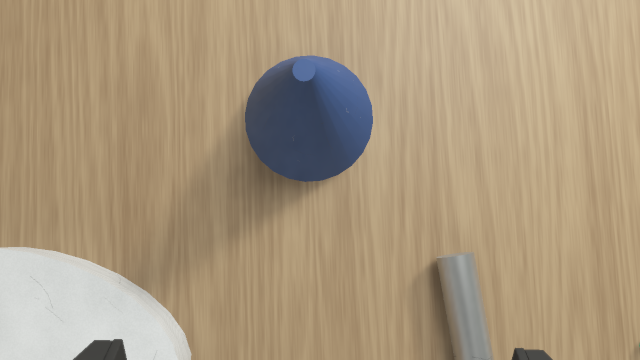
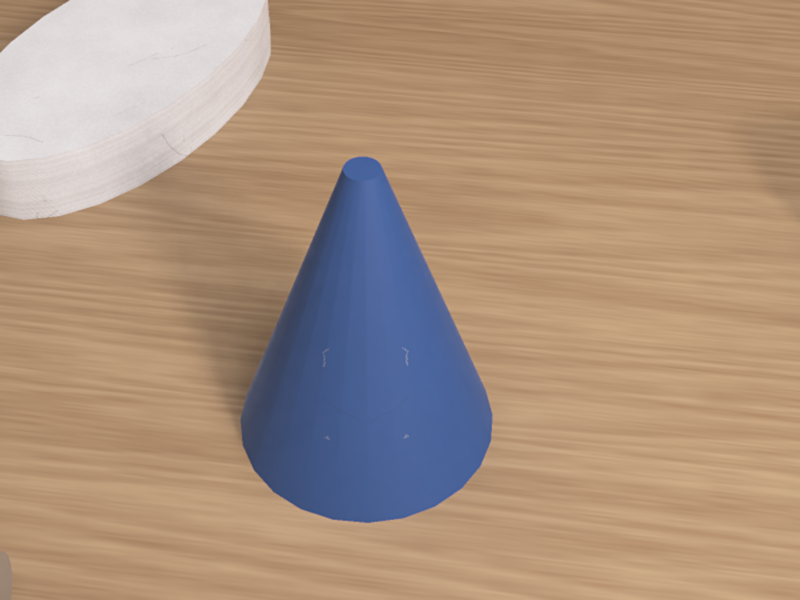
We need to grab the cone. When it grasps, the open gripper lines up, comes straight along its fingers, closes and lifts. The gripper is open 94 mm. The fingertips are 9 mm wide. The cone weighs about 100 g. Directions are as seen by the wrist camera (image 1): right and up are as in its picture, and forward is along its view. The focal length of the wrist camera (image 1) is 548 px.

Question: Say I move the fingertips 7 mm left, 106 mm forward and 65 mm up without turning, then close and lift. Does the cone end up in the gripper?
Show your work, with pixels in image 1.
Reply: Open fingertips: [196, 128] and [411, 132]
Their height above the table: 48 mm
Way in: clear.
The fingers overlap it by 5 mm from their tips.
They meet a corner or a slope.
That's too steep for friction to hold.
Answer: No
